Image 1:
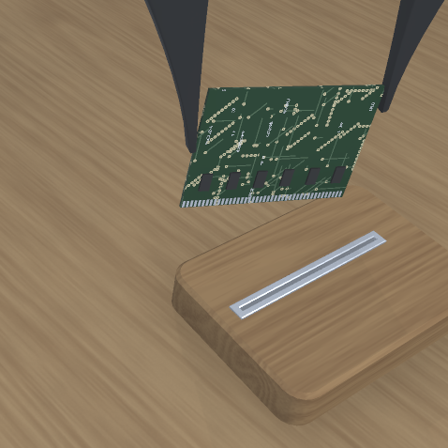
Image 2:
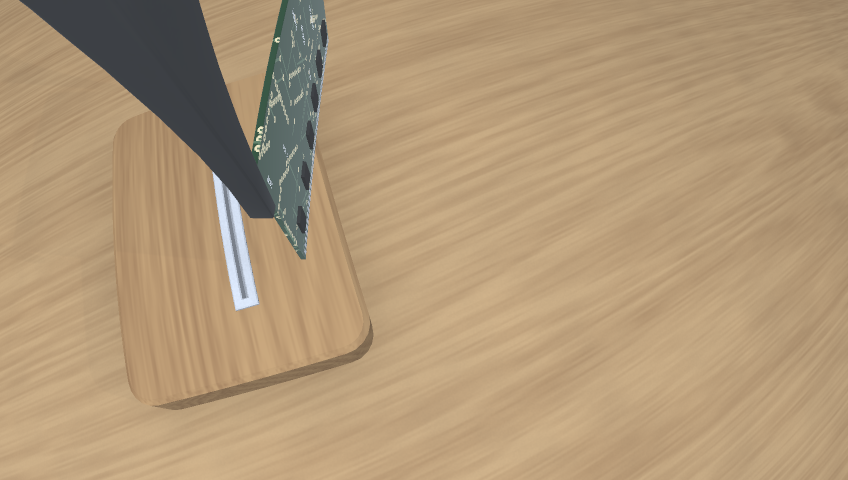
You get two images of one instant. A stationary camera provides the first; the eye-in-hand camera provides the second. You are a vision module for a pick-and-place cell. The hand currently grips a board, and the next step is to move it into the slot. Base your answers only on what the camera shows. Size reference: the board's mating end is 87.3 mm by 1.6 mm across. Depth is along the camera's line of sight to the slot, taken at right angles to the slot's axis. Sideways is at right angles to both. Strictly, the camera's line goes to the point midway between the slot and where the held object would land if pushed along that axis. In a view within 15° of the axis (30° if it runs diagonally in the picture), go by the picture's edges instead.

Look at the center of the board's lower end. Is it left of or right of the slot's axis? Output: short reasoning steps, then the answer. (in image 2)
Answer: Lower end at (314, 136), slot at (225, 188)
Gap along the axis ≈ 14.9 mm
Pushed straight in, it lands at (320, 159)
Its miss has a component of 99.1 px right
Scale that way ≈ 2.68 px/mm
Offset = 99.1 / 2.68 = 37.0 mm
Answer: Right
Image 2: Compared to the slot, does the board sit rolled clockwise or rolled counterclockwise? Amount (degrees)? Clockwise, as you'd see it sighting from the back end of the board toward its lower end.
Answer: Clockwise, 19 degrees
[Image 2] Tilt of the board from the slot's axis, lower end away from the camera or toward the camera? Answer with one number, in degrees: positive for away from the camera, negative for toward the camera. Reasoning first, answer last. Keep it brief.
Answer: Lower end at (314, 136)
50 mm back along its center line: (291, 43)
If it were straight, that would be at (287, 29)
The difference has a component of 14.0 px toward the camera
At about 2.48 px/mm, that's 14.0 / 2.48 = 5.6 mm
Its back end leans asin(5.6 / 50) = 6° that way, so its lower end points away from the camera
Answer: 6
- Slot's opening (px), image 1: (311, 271)
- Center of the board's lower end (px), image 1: (263, 201)
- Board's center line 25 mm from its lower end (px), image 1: (277, 159)
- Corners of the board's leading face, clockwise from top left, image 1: (183, 205), (337, 195), (338, 197), (184, 207)
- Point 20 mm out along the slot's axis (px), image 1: (321, 240)
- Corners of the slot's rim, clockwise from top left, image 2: (212, 106), (216, 105), (246, 292), (241, 293)
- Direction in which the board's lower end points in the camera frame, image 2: [-0.08, 0.29, 0.95]
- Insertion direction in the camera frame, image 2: [-0.04, 0.39, 0.92]
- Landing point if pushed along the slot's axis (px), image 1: (258, 224)
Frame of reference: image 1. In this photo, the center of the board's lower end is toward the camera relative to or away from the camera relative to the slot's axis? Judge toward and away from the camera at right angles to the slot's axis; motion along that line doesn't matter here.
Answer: Away
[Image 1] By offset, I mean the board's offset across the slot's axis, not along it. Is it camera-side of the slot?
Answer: No.
